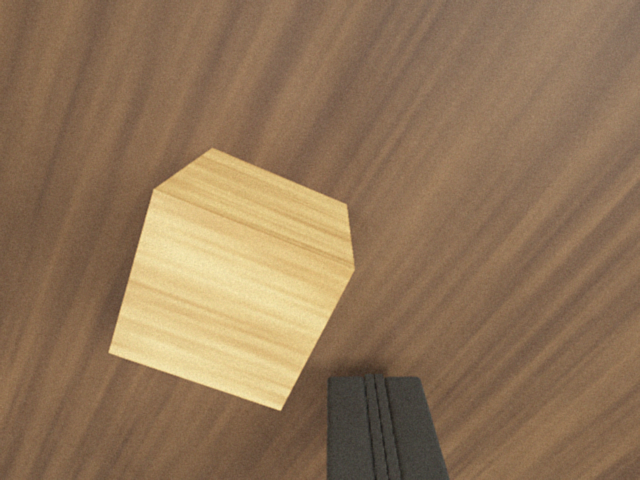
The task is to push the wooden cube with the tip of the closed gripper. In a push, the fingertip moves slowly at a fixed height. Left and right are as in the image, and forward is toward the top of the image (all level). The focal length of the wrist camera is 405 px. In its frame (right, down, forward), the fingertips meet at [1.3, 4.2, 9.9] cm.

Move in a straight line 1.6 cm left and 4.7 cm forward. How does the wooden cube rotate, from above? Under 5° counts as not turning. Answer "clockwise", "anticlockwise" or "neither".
anticlockwise
